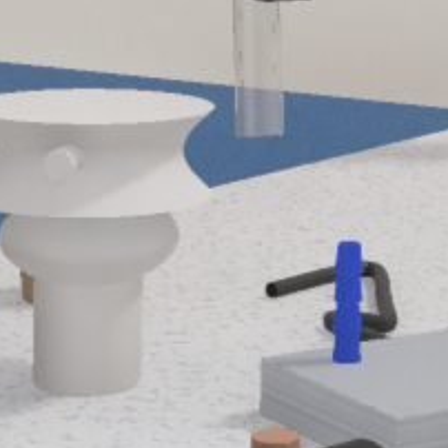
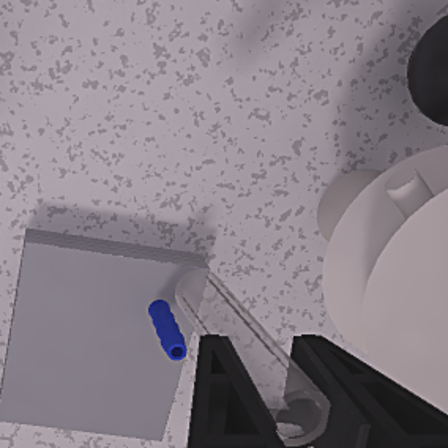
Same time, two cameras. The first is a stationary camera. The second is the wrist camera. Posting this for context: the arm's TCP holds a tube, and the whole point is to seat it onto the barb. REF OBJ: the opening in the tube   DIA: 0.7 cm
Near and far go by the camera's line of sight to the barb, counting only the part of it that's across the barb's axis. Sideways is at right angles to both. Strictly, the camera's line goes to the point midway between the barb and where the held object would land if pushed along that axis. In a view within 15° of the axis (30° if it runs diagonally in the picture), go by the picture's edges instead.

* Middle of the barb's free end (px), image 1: (349, 242)
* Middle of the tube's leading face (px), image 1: (259, 134)
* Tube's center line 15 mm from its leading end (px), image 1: (257, 64)
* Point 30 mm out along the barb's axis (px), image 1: (352, 111)
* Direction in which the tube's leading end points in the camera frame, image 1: [0.03, 1.00, 0.01]
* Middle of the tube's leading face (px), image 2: (197, 290)
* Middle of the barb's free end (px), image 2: (177, 352)
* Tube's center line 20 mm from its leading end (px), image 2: (231, 333)
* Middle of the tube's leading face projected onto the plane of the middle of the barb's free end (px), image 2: (171, 246)
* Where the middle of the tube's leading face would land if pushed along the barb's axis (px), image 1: (257, 263)
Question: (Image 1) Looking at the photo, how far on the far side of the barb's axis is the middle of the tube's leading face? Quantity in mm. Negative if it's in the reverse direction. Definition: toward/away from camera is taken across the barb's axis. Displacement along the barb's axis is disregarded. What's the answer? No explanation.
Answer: -22
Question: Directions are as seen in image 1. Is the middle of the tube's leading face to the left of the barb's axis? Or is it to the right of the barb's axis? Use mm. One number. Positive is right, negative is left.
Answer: -20
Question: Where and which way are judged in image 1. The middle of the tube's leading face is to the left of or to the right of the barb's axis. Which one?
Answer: Left
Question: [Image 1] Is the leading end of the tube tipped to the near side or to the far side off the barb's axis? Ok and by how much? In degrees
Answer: Near side, 4 deg
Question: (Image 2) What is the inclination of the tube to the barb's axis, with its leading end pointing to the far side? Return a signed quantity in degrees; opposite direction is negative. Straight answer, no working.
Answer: -2
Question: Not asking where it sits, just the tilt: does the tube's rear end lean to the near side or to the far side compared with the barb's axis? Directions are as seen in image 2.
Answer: Far side
